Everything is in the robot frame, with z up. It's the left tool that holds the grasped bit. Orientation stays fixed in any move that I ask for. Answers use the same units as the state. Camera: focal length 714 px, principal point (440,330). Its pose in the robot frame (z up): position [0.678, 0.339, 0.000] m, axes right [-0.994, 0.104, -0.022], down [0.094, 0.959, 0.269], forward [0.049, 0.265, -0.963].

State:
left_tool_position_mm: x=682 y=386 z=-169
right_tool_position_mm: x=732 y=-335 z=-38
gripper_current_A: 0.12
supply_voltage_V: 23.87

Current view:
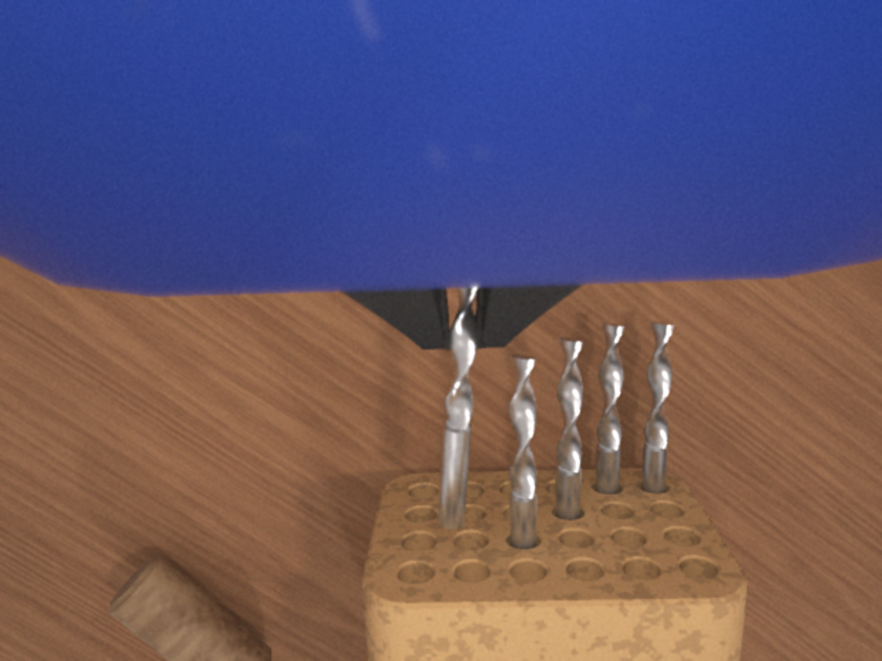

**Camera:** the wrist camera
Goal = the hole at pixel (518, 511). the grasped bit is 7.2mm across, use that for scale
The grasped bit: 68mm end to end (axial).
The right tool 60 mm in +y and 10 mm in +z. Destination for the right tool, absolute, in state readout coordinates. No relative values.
x=732 y=-275 z=-28
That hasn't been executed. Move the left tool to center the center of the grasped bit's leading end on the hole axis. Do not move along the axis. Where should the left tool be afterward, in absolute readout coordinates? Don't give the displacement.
x=663 y=387 z=-182
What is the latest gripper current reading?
0.12 A
